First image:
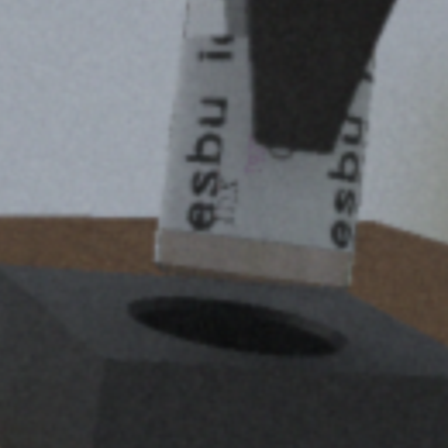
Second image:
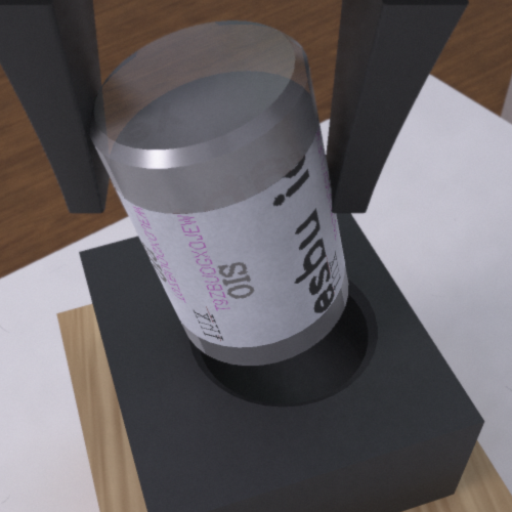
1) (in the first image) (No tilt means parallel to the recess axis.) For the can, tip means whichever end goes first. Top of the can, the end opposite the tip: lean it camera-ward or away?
Camera-ward
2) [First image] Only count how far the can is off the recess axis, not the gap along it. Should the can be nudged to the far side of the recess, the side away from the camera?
No
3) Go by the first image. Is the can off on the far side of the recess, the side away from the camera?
Yes
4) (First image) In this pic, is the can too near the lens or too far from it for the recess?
Too far
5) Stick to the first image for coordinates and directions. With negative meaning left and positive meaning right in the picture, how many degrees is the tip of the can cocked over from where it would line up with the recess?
2°
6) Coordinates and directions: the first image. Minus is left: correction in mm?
-1.4 mm
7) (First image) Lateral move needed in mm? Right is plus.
-1.4 mm
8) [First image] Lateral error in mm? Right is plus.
1.4 mm
